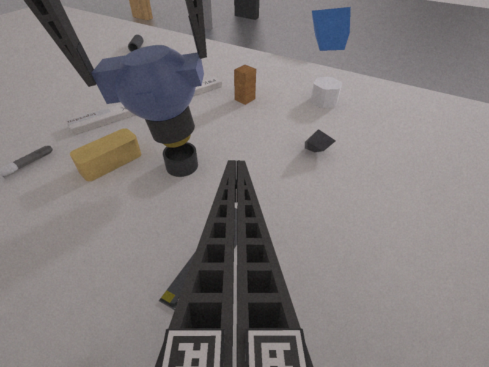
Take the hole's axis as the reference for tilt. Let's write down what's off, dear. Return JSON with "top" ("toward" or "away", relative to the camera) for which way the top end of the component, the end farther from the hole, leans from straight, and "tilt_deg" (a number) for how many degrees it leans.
{"top": "away", "tilt_deg": 2.4}
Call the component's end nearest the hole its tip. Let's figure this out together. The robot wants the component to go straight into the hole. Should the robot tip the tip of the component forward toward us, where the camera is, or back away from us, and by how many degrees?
Back away from us, 2.4 degrees.
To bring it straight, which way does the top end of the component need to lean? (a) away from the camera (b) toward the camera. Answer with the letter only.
b
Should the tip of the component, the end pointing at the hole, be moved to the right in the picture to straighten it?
No
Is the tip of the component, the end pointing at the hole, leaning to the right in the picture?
Yes
